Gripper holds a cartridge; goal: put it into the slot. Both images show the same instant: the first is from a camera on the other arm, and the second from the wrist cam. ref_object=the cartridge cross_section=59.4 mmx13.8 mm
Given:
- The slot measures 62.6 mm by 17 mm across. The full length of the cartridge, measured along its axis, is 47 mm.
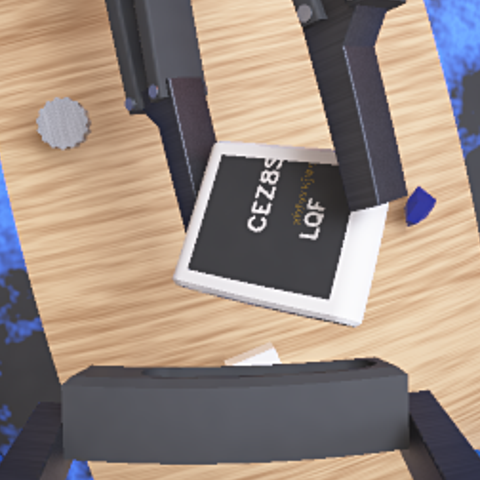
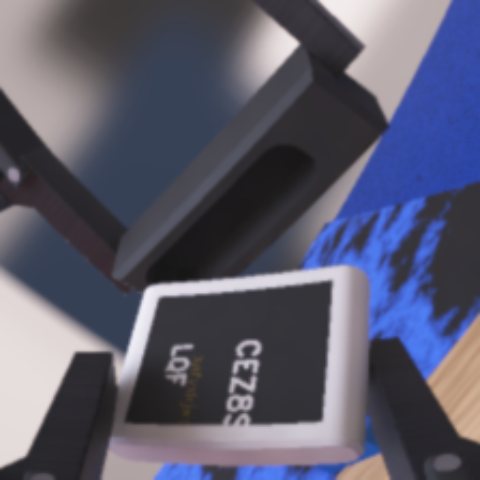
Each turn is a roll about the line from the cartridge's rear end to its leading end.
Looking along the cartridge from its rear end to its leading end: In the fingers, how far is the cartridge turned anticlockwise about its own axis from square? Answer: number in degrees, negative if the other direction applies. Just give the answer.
20
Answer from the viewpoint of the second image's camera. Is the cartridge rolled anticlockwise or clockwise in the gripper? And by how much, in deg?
20 degrees anticlockwise
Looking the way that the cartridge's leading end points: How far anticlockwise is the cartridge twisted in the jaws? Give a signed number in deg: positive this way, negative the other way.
20
